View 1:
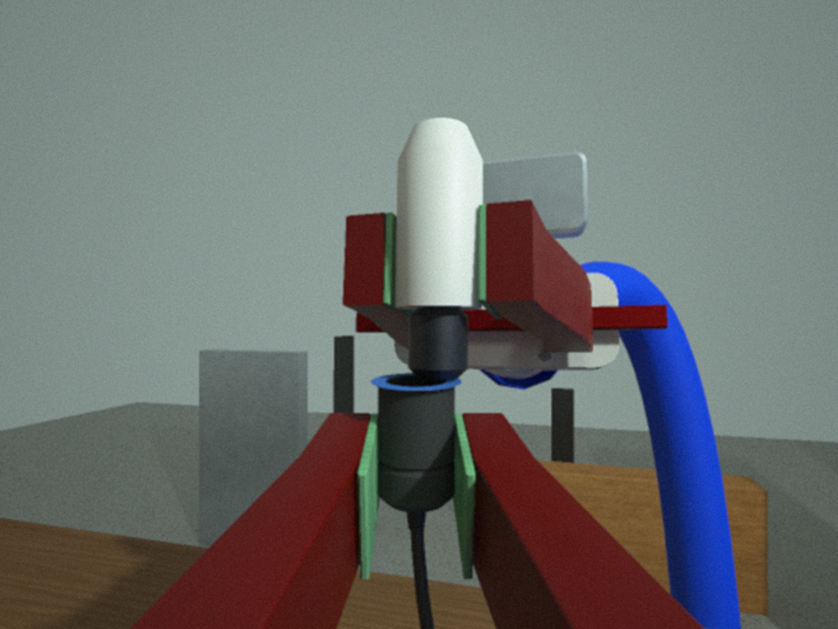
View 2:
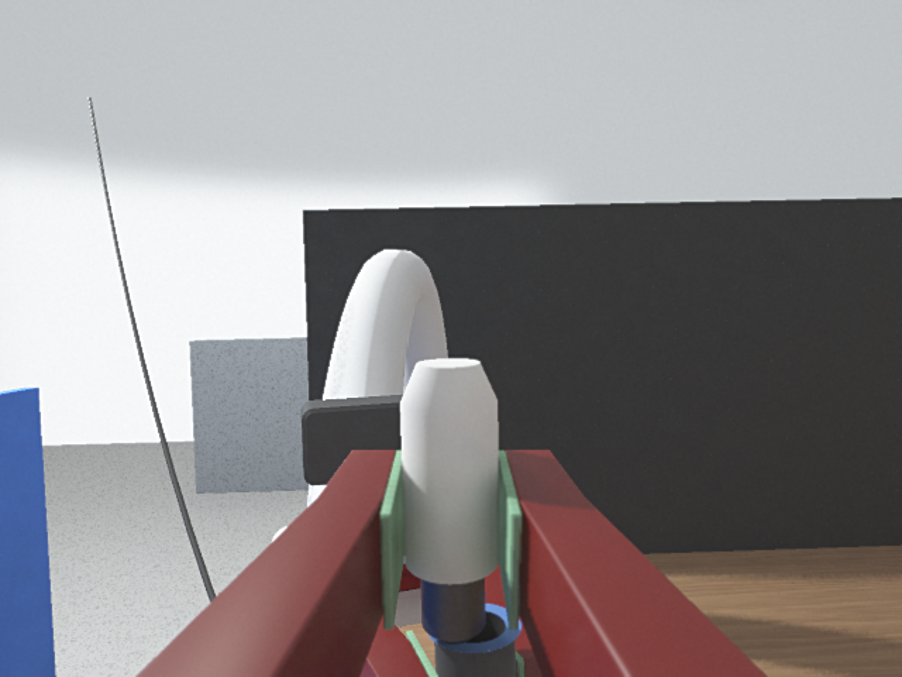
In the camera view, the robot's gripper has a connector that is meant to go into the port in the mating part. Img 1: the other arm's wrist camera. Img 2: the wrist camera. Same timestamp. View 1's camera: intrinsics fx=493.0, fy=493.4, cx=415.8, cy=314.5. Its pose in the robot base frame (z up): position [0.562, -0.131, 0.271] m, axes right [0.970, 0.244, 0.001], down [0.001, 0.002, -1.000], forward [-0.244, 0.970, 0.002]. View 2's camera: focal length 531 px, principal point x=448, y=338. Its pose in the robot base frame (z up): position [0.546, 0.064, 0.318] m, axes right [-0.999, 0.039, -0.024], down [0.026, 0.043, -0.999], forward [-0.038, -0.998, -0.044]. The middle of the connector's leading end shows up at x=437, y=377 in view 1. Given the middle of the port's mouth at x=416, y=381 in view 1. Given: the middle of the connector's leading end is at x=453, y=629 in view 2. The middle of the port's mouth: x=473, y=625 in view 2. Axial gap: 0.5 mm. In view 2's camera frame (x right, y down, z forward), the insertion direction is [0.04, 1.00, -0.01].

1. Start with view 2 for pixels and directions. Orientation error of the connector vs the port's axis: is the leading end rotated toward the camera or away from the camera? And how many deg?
away, 6°
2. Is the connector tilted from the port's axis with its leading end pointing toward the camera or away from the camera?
away
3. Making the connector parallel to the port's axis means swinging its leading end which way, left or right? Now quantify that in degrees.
right, 1°
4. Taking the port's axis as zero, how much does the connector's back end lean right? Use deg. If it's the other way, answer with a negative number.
1
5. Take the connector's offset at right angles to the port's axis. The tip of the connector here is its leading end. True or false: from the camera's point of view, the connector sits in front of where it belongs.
True
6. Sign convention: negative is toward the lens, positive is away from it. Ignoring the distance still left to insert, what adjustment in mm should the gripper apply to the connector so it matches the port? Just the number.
2.2
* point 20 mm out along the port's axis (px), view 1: x=416, y=280
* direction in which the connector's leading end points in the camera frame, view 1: [-0.01, 1.00, -0.05]
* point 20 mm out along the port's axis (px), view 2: x=469, y=521
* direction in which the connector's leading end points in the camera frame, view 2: [0.02, 1.00, 0.09]
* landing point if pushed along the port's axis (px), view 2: x=453, y=632
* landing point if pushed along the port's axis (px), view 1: x=437, y=380
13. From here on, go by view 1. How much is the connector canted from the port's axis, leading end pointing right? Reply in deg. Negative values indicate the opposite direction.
0
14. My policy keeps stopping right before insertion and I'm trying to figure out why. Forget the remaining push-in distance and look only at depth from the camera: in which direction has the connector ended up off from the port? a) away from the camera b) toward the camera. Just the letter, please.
a
